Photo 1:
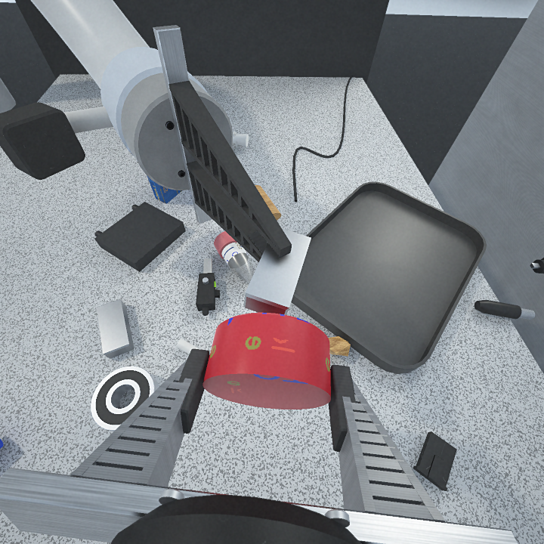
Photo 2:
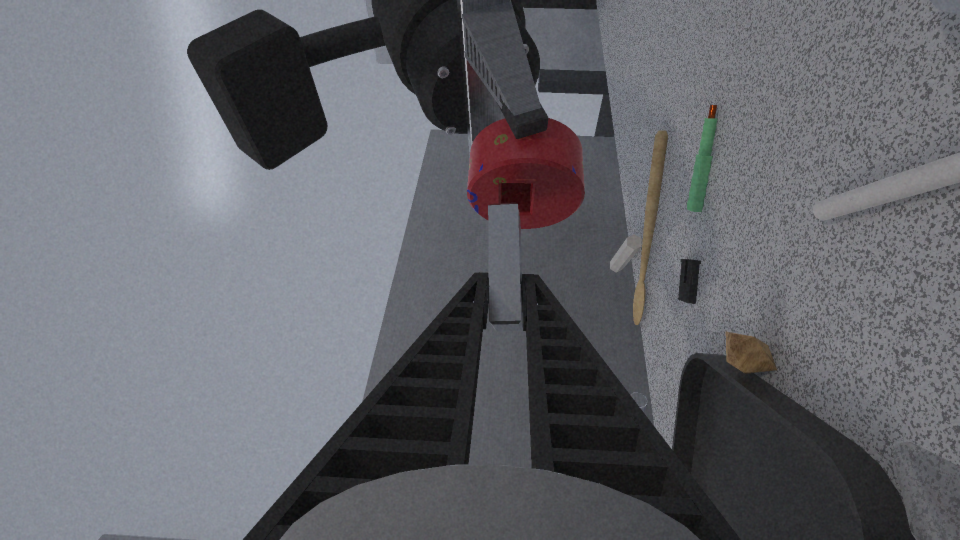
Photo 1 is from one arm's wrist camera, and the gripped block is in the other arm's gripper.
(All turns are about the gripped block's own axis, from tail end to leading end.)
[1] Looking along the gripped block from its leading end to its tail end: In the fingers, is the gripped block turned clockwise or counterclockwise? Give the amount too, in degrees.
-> clockwise, 5 degrees

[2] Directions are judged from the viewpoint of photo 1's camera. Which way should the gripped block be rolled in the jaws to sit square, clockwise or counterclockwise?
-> counterclockwise

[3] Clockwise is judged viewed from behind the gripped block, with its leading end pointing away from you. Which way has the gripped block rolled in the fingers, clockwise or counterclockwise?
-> counterclockwise
